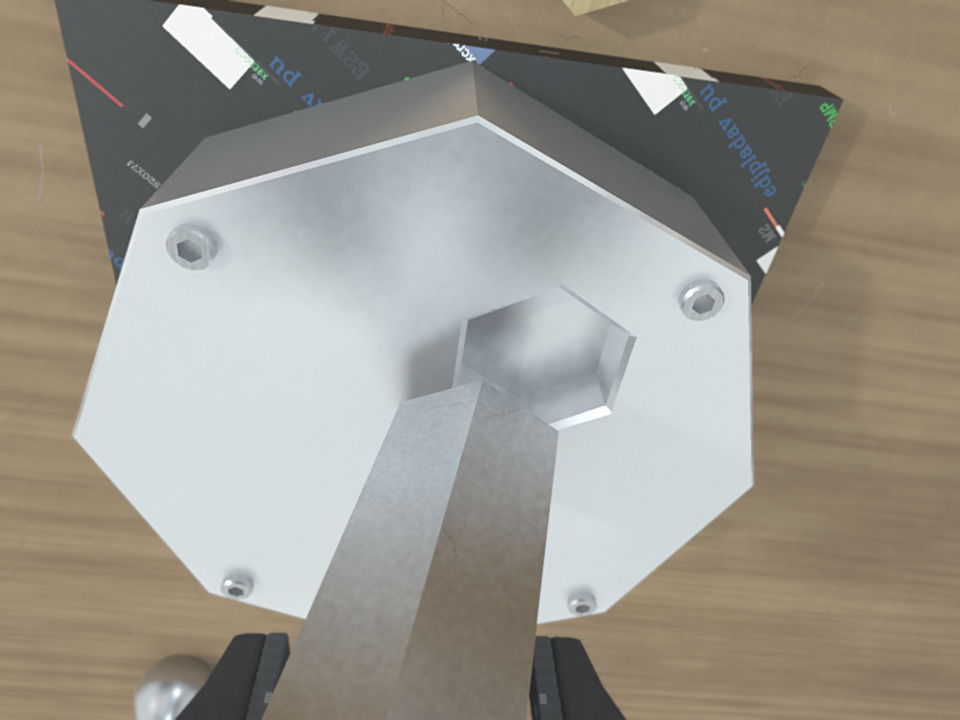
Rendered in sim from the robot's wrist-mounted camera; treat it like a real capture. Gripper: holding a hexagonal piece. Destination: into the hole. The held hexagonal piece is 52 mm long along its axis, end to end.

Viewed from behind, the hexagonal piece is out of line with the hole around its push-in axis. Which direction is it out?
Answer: Counterclockwise
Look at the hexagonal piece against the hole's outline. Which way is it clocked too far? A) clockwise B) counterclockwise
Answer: B
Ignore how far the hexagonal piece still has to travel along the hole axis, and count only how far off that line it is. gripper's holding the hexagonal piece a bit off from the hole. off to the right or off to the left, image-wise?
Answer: to the left
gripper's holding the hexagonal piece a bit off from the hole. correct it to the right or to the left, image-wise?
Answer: to the right
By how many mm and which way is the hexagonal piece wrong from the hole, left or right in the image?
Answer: 12.1 mm left
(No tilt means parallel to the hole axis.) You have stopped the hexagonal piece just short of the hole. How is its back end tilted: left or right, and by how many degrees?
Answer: Left, 12°
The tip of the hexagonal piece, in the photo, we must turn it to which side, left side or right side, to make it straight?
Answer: left
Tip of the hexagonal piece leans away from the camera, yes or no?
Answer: Yes
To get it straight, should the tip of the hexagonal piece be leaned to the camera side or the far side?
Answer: Lean it 3° to the camera side.
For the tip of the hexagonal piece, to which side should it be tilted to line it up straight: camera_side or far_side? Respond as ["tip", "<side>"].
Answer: ["tip", "camera_side"]
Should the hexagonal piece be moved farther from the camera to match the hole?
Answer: No
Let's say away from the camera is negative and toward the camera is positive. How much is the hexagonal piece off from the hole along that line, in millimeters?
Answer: -7.9 mm
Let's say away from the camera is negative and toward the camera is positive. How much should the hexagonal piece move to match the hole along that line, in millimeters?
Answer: +7.9 mm
